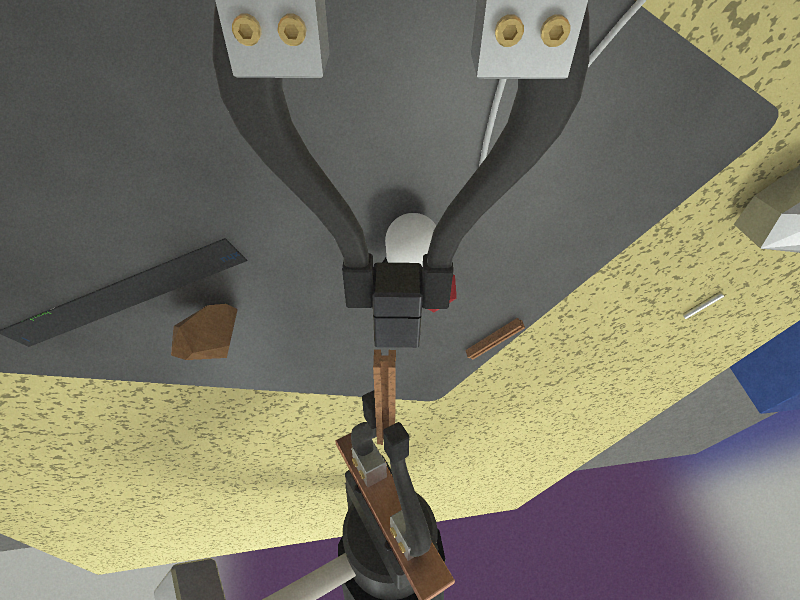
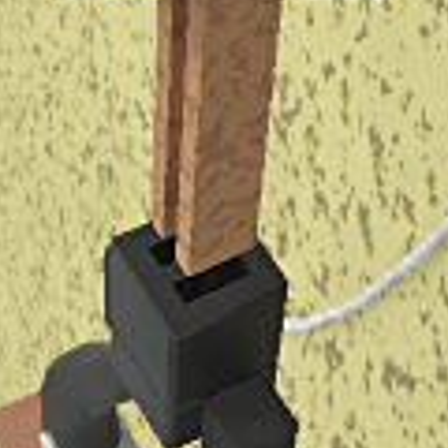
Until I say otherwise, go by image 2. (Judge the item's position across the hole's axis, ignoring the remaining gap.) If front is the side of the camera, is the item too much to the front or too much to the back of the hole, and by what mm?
Too much to the front, 4.8 mm.
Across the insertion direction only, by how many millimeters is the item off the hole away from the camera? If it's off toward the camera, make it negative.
-4.8 mm
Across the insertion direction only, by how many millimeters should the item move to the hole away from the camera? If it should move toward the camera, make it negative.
+4.8 mm
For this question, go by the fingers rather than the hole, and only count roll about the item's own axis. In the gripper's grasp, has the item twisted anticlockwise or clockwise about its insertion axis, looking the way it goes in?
Anticlockwise
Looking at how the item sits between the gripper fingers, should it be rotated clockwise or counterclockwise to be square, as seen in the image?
Clockwise
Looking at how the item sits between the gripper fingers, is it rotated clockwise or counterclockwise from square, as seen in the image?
Counterclockwise
